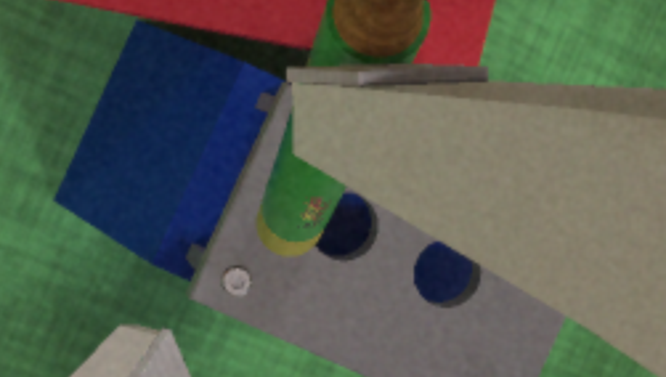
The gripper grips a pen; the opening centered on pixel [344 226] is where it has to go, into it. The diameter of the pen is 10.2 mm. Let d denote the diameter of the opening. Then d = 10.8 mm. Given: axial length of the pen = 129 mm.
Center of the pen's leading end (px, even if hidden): [288, 224]
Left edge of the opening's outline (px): [309, 226]
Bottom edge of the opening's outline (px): [344, 261]
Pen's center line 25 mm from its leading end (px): [303, 190]
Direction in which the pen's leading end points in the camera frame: [-0.02, 0.26, 0.97]
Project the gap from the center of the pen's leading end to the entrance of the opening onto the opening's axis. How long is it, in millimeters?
Can't tell exactly when looking along the axis: about 0 to 27 mm. A side view would settle it.
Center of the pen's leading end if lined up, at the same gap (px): [348, 228]
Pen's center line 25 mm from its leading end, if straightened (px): [317, 245]
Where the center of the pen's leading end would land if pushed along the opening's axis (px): [285, 222]
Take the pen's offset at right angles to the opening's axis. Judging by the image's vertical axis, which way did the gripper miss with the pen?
Up
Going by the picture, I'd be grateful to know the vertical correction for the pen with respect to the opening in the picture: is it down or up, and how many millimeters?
Down, 1 mm
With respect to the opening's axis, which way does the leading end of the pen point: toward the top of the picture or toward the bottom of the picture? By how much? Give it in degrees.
Down, 18°
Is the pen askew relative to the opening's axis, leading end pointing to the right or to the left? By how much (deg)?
Right, 4°
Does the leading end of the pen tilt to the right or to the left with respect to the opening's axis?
Right
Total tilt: 18°
